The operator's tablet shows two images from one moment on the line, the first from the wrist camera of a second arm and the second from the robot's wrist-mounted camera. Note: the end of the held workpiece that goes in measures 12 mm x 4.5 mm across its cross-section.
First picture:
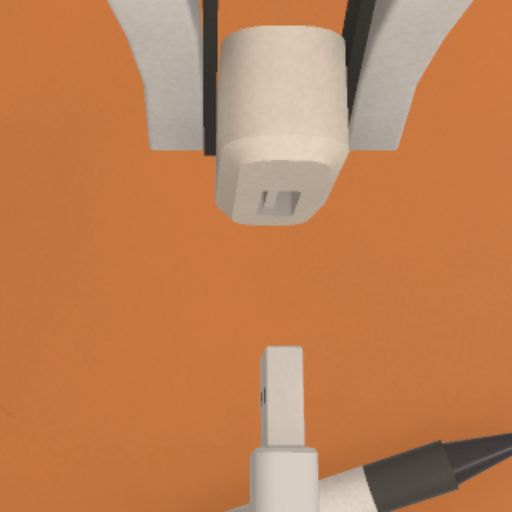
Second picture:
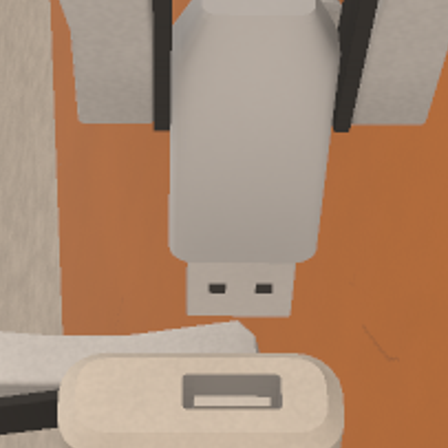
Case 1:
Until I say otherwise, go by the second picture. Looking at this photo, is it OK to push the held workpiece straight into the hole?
Yes. It's lined up and straight, so slide it straight in.
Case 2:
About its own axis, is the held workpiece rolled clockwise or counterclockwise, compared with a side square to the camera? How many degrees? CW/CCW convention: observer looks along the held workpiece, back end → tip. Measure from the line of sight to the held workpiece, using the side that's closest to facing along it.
Counterclockwise, 4.9°
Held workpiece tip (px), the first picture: (280, 351)
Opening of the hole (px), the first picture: (278, 204)
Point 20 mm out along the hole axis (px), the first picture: (280, 356)
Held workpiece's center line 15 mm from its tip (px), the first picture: (282, 475)
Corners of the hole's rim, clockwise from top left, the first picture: (262, 191), (301, 191), (292, 215), (255, 215)
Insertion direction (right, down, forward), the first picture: [0.00, -0.95, 0.32]
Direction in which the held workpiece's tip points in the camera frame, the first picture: [0.00, -0.95, 0.32]
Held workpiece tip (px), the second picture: (238, 301)
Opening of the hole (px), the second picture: (231, 391)
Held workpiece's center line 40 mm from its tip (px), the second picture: (254, 61)
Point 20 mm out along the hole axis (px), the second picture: (238, 298)
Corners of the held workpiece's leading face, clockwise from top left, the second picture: (186, 285), (288, 285), (290, 317), (186, 317)
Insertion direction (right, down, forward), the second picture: [-0.01, 0.70, 0.72]
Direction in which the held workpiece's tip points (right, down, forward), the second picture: [-0.01, 0.70, 0.72]
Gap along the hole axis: 19.4 mm
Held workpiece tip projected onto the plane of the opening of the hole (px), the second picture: (231, 391)
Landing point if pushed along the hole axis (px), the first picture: (278, 204)
